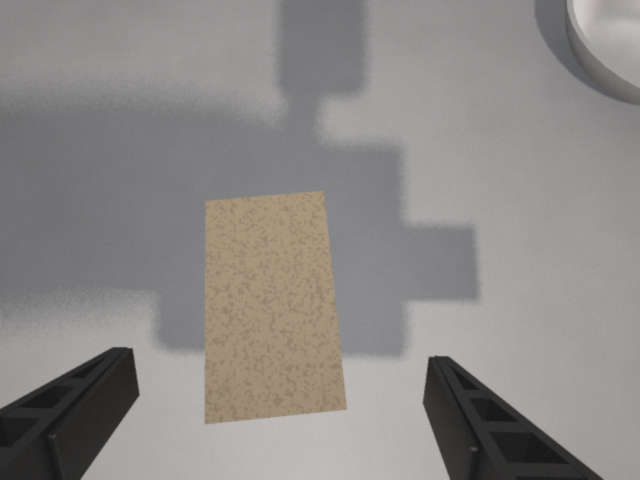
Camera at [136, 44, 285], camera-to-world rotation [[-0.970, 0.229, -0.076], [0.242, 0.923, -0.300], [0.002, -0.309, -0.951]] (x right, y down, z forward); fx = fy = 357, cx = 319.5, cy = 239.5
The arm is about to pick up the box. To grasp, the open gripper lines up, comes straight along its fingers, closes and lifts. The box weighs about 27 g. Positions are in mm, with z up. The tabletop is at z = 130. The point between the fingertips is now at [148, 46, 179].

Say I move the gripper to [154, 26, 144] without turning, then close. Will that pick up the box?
Yes

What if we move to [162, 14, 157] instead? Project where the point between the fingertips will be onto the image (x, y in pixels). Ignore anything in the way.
[230, 289]

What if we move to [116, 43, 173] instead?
[383, 336]

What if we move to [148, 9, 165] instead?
[262, 262]

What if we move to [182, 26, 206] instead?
[93, 326]
